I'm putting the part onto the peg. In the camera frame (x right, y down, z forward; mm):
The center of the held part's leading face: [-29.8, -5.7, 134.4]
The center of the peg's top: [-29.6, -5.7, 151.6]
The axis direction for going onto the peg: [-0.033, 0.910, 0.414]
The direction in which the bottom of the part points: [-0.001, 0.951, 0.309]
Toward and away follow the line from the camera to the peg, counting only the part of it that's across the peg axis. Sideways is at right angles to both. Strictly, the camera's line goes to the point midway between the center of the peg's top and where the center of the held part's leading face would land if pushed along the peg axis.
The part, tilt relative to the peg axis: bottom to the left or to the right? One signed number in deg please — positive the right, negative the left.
0
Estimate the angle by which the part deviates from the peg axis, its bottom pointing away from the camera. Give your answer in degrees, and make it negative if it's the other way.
-7
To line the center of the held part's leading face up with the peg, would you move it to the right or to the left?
Right
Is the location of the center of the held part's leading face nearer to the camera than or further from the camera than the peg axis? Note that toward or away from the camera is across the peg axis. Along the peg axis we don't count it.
Nearer
